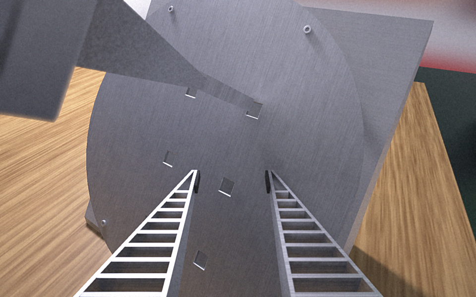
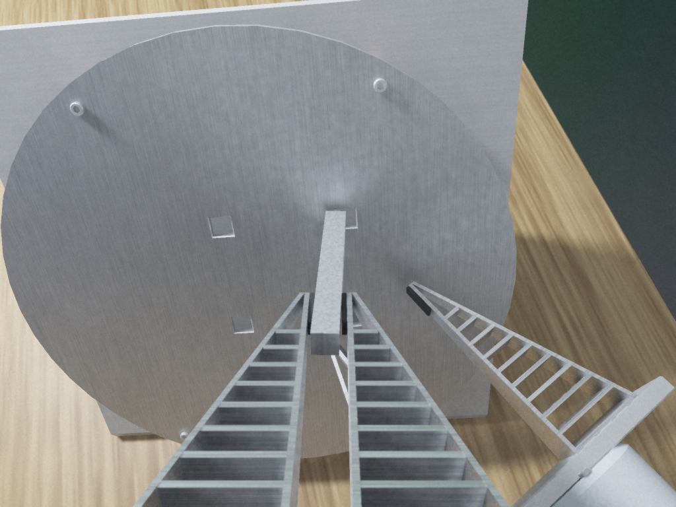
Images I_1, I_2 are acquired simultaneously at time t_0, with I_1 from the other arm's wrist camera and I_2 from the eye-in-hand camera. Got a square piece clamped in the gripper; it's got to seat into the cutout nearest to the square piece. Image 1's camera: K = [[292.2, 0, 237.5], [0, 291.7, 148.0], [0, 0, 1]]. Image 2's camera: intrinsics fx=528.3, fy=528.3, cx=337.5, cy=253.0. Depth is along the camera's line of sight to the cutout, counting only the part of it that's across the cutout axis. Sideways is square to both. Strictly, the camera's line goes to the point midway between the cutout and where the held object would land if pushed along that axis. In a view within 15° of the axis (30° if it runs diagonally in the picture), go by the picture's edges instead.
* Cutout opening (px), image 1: (253, 109)
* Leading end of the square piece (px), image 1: (246, 103)
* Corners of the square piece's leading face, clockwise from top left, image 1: (244, 95), (254, 99), (249, 111), (239, 107)
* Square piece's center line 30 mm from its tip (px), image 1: (218, 90)
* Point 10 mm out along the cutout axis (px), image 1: (246, 105)
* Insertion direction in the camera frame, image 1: [0.47, 0.08, 0.88]
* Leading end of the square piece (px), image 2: (335, 219)
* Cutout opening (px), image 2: (345, 218)
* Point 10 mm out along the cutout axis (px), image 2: (345, 230)
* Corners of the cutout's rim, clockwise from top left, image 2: (333, 209), (355, 208), (356, 227), (335, 229)
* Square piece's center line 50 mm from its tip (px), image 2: (329, 294)
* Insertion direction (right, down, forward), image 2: [0.00, -0.51, 0.86]
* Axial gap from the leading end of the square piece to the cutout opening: 4.3 mm
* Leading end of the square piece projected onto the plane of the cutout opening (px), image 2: (335, 215)
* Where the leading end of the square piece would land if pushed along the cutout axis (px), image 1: (249, 104)

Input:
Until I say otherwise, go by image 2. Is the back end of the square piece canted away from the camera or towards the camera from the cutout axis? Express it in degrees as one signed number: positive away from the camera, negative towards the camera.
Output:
0

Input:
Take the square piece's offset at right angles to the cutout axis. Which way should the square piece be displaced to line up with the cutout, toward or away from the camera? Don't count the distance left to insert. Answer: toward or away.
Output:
away

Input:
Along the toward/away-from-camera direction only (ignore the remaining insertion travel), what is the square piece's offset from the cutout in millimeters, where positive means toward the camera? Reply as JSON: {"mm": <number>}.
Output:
{"mm": 1.7}

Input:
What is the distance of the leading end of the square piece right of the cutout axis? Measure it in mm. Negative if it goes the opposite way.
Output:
-3.7
